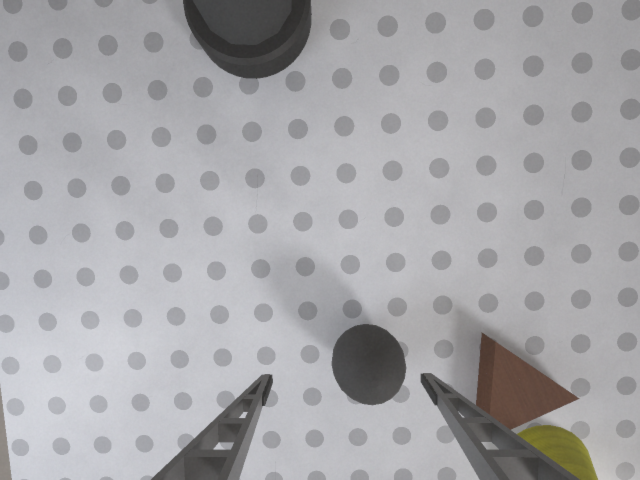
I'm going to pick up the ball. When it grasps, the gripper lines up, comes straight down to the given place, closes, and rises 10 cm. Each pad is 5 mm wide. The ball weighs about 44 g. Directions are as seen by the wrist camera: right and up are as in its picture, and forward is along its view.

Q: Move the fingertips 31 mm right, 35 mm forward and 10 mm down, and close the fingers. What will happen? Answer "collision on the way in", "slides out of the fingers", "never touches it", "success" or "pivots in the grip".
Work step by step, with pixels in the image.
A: Open fingertips: [326, 366] and [445, 365]
Their height above the table: 31 mm
Way in: clear.
The fingers overlap it by 21 mm from their tips.
Width at the pads: 50 mm
Once gripped, the pads press on it about 10° from head-on.
Weight: about 44 g
Center of mass: [367, 361], 2 mm horizontally from the middle of where it's gripped
The pads can hold that.
Answer: success

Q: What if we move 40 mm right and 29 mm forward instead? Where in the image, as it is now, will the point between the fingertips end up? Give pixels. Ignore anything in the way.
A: [401, 355]

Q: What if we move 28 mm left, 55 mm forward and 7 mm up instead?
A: [303, 331]

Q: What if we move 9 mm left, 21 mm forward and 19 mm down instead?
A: [329, 389]

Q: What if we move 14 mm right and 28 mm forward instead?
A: [362, 356]

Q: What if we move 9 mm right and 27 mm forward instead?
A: [356, 356]

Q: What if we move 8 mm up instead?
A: [346, 363]

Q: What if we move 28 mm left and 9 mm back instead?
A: [295, 386]
